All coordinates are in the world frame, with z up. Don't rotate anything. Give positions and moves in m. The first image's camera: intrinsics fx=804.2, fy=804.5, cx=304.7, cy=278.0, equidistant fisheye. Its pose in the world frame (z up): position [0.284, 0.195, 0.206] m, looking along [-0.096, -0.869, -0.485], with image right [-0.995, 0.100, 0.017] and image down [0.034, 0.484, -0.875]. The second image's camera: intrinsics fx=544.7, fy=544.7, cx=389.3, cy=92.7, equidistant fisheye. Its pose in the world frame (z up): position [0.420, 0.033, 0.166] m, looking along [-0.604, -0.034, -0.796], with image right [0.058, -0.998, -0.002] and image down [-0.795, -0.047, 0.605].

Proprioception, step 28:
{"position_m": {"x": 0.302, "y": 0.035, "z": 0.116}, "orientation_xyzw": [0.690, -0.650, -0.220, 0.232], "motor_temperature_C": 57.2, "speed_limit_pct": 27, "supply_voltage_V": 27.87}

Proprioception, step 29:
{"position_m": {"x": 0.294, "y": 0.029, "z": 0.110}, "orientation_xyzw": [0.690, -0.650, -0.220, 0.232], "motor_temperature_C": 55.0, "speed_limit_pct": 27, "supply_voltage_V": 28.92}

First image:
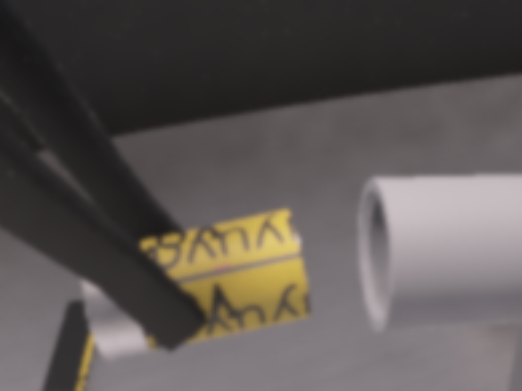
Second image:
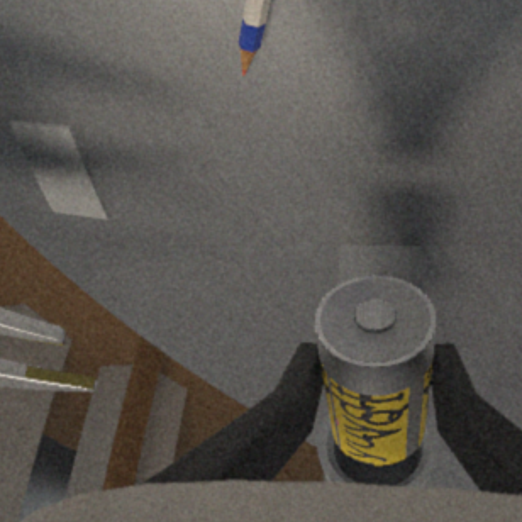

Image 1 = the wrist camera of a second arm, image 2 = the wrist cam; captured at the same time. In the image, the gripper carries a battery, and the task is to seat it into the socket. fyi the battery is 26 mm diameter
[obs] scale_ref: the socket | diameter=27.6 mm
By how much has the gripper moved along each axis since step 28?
{"x": -0.008, "y": -0.006, "z": -0.006}
